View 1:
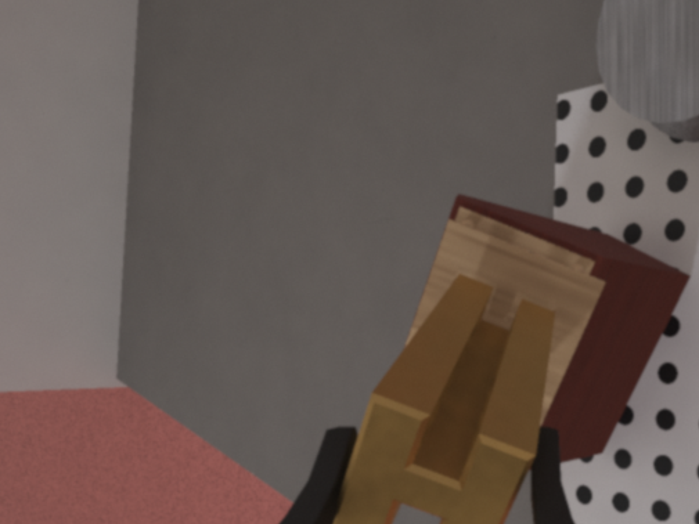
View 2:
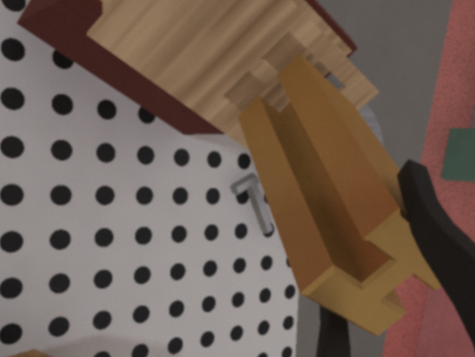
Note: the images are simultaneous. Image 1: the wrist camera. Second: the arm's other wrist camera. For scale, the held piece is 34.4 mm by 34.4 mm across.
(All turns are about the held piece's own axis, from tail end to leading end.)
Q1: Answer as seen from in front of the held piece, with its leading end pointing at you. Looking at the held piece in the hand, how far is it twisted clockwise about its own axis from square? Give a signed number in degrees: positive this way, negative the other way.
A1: -21

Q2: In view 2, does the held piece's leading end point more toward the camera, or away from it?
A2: away
